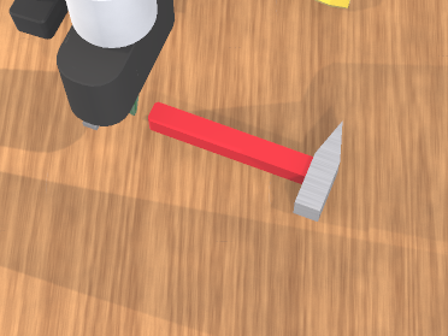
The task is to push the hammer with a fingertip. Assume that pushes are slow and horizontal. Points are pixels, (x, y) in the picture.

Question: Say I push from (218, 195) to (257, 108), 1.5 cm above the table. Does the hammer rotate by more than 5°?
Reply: Yes.
